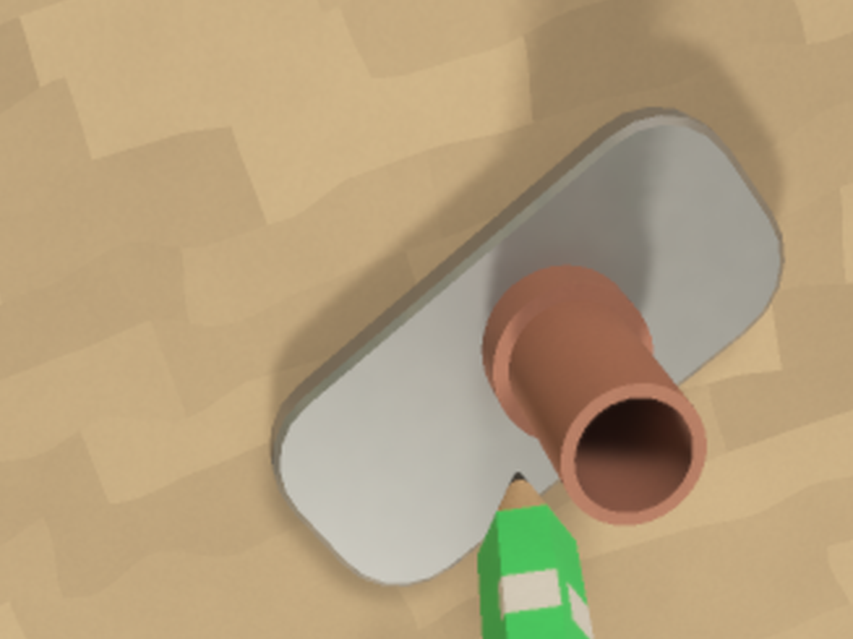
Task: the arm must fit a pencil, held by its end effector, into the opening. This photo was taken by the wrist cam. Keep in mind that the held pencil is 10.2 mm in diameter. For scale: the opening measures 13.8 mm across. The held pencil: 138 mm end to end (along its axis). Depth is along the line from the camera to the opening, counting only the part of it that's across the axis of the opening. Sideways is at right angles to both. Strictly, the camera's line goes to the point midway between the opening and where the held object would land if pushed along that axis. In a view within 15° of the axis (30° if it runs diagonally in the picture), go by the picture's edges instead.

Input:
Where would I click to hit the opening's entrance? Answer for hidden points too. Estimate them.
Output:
(633,456)

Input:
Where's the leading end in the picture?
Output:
(518,476)

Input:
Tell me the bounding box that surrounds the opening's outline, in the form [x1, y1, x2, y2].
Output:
[574, 397, 693, 512]

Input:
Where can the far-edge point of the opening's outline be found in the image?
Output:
(660,503)

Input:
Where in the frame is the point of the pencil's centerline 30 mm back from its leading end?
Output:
(531,593)

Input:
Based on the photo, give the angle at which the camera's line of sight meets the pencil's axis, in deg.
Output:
22°

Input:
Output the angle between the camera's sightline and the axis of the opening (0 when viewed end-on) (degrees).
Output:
26°

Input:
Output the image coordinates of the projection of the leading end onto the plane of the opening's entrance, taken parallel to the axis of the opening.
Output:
(513,467)

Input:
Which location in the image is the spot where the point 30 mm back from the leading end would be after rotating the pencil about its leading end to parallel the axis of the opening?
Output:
(576,591)
